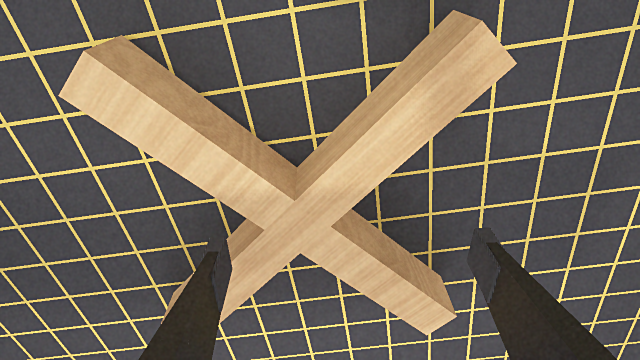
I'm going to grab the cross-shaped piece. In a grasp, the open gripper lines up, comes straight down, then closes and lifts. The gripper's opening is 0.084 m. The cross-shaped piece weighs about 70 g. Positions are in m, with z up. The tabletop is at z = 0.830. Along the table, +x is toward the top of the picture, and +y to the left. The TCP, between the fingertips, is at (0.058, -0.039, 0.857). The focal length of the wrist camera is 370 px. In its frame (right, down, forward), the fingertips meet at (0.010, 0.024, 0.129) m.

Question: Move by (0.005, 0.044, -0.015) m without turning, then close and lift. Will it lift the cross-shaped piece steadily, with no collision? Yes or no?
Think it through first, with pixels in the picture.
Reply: Open fingertips: (117, 216) and (341, 208)
Their height above the table: 0.012 m
Way in: a finger hits the cross-shaped piece at (345, 242).
Answer: No

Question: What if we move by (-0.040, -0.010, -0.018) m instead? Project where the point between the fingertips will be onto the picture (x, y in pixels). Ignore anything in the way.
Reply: (365, 289)

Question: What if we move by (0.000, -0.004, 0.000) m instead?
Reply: (360, 248)

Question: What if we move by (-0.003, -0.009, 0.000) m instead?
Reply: (375, 254)
